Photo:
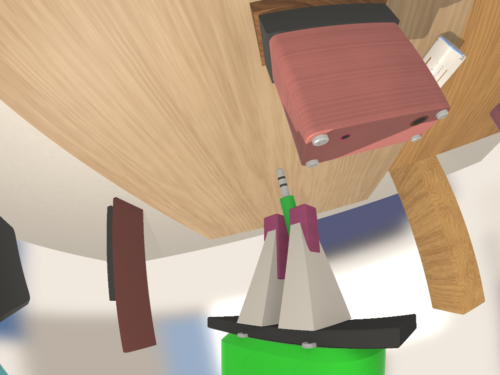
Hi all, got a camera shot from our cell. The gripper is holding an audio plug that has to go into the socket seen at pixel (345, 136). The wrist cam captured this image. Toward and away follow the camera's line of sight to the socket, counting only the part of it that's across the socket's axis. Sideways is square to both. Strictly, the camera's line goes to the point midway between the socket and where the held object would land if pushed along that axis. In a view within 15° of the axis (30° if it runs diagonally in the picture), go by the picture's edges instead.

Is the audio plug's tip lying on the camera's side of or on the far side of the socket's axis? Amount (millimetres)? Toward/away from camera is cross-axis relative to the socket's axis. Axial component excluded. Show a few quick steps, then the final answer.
Tip at (279,169), socket at (345,136)
Gap along the axis ≈ 1.4 mm
Pushed straight in, it lands at (278,166)
Its miss has a component of 8.0 px away from the camera
Scale that way ≈ 0.71 px/mm
Offset = 8.0 / 0.71 = 11.3 mm
=> Far side, 11.3 mm
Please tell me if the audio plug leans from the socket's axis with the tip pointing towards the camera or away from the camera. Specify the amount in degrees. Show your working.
If it were straight, the audio plug would be seen about 74° from end-on
It's seen about 74° from end-on
Its rear end leans 74 - 74 = 0°
=> 0°
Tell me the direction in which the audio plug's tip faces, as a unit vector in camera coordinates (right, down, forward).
[-0.22, -0.95, 0.24]
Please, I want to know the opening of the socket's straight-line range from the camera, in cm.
10.4 cm
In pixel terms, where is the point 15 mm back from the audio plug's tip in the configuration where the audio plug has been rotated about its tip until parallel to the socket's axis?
(287,199)
